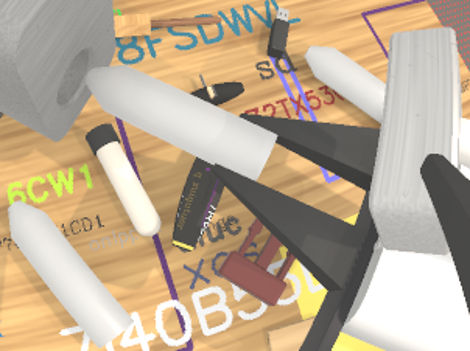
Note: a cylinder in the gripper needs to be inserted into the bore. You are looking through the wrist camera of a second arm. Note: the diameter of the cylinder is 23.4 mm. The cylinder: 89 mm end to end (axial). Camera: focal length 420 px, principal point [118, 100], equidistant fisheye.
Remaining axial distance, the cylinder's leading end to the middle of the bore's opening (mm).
3.7 mm
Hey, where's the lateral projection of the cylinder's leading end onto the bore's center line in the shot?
[82, 82]
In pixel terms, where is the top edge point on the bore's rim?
[89, 51]
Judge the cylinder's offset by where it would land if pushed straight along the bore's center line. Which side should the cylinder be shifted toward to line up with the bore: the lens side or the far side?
the lens side
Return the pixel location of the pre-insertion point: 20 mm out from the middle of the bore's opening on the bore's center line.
[113, 97]
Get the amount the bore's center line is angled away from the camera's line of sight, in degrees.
70
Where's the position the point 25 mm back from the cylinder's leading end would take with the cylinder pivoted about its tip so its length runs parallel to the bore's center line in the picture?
[137, 98]
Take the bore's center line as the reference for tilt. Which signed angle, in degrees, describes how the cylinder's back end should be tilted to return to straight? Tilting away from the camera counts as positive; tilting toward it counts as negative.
+5°
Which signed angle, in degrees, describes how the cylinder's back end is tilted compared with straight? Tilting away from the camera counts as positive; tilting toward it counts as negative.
-5°
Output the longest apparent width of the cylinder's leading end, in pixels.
18
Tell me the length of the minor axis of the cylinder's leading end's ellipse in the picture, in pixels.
7
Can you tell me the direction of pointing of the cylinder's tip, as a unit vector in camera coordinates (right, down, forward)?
[-0.85, -0.41, 0.32]
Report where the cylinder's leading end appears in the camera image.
[90, 76]
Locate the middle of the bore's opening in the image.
[76, 79]
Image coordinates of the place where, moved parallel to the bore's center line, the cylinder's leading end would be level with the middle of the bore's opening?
[83, 73]
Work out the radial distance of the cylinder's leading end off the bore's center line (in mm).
7.3
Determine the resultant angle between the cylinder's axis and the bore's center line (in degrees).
5
